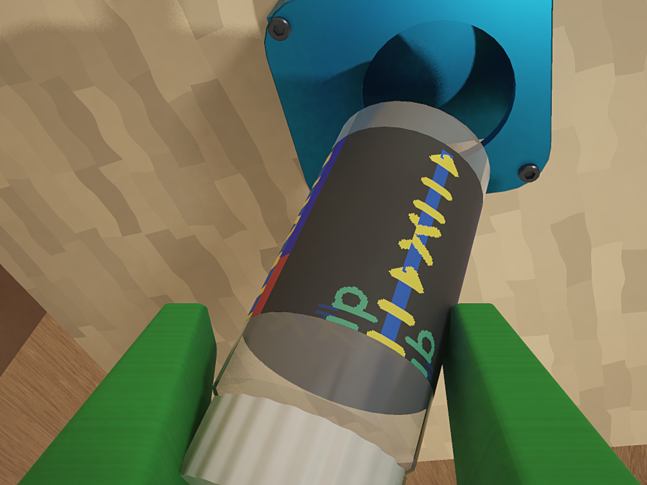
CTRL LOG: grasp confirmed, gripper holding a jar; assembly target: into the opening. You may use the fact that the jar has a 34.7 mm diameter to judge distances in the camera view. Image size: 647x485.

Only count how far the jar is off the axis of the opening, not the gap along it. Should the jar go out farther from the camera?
No
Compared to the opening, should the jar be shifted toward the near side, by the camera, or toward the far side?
Toward the near side, 6 mm.
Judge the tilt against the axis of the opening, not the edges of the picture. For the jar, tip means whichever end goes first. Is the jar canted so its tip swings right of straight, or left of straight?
Right
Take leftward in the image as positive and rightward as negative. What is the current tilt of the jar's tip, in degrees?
-15°
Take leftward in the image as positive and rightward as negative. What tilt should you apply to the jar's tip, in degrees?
15°
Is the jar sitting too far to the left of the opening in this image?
Yes
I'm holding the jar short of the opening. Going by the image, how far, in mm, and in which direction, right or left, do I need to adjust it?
6 mm, right
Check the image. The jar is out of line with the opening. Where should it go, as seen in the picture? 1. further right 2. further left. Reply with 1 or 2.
1
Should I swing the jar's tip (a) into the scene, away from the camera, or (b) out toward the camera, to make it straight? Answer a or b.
a
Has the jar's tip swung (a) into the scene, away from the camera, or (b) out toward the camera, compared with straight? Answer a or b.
b
